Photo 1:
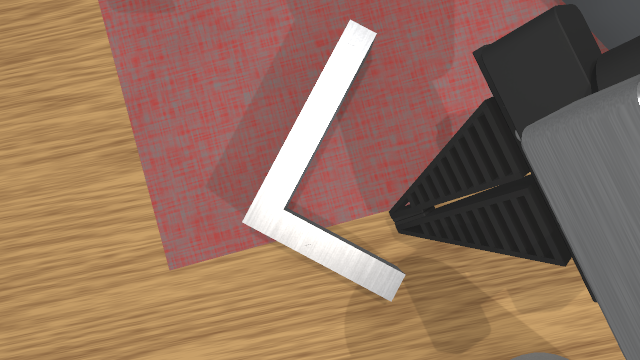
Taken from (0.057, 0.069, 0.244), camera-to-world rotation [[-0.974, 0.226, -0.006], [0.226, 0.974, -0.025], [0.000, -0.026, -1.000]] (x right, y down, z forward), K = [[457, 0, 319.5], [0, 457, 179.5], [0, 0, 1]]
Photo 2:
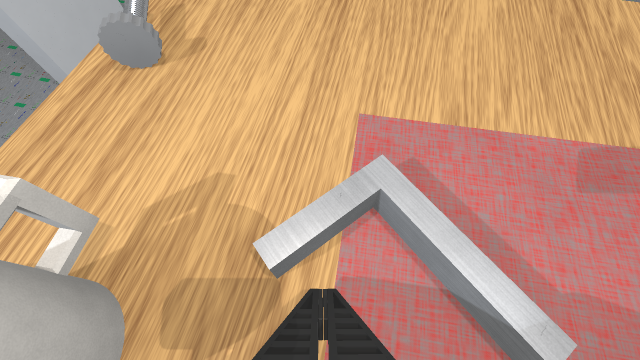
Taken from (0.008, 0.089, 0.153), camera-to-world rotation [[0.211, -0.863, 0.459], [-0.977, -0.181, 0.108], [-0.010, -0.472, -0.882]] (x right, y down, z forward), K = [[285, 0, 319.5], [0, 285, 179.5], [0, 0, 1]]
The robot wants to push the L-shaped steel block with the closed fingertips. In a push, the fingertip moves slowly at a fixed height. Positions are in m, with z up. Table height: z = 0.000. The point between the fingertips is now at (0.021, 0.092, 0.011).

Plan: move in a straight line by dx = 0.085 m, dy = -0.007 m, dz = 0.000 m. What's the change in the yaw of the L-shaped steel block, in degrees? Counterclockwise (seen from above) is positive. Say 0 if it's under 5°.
-41

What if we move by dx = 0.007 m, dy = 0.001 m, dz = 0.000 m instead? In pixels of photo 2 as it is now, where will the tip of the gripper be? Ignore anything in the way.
(324, 283)

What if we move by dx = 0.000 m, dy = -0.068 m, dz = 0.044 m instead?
(544, 334)
